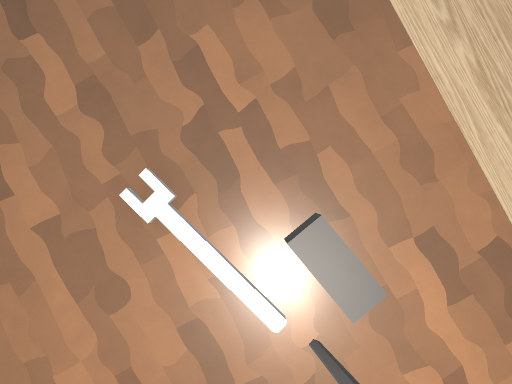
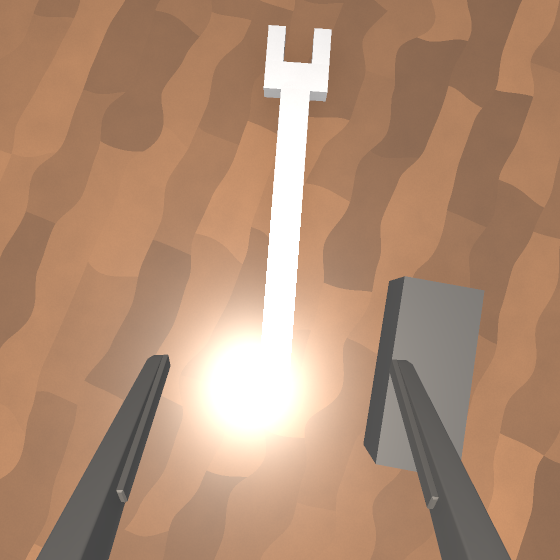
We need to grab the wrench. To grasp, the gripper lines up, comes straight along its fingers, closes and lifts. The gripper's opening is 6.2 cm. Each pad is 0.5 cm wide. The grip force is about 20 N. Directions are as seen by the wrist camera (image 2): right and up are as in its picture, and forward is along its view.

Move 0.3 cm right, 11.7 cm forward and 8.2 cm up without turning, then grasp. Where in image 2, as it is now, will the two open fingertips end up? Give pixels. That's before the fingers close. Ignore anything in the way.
[230, 175] and [338, 177]

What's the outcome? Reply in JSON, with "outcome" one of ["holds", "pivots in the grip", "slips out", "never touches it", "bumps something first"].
{"outcome": "holds"}
